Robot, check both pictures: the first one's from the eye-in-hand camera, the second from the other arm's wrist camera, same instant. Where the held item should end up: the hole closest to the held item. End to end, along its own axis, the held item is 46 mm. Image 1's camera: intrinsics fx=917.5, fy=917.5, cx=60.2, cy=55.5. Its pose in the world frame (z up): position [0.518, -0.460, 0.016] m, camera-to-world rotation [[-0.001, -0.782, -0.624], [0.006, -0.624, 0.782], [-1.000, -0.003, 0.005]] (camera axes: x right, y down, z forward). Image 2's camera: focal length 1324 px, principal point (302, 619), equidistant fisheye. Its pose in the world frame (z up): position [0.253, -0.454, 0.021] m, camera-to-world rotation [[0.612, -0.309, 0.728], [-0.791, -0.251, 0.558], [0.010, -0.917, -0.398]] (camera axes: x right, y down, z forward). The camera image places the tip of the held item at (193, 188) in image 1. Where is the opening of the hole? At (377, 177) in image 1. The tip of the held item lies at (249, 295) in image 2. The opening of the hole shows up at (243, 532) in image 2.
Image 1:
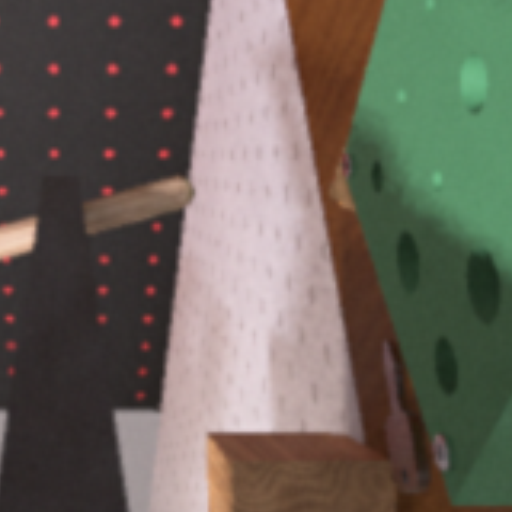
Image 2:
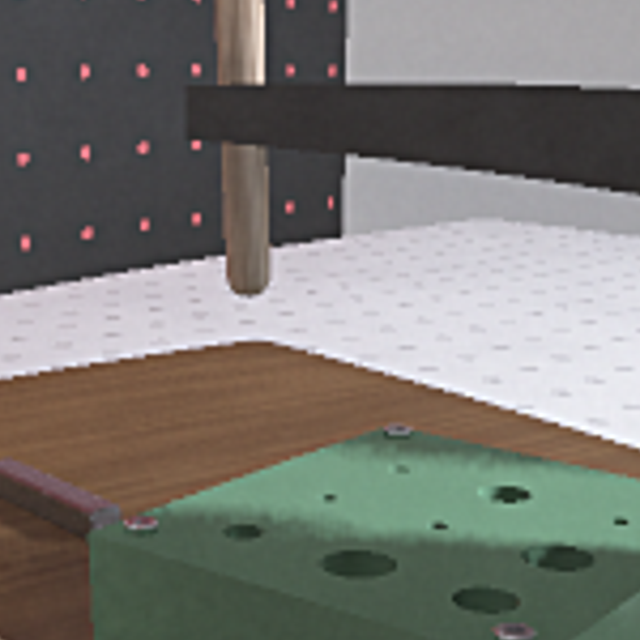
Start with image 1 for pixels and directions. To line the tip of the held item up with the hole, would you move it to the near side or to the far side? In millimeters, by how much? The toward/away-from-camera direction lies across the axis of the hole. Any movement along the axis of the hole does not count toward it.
1 mm to the far side
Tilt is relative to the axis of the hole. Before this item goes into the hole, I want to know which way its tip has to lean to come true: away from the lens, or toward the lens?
Away from the lens
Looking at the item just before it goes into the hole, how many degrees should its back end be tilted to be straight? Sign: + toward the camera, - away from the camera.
+4°
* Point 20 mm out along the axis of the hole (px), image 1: (272, 176)
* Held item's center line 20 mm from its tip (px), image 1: (92, 216)
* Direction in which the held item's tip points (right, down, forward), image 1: [0.96, -0.28, -0.03]
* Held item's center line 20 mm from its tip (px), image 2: (244, 157)
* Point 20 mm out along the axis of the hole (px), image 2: (243, 398)
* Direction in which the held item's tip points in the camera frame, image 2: [0.01, 0.77, 0.64]
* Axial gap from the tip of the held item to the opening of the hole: 35 mm
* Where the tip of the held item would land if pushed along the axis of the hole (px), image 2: (249, 537)
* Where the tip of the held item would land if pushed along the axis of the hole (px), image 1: (378, 188)
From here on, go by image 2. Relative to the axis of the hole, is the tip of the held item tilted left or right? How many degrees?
2 degrees right
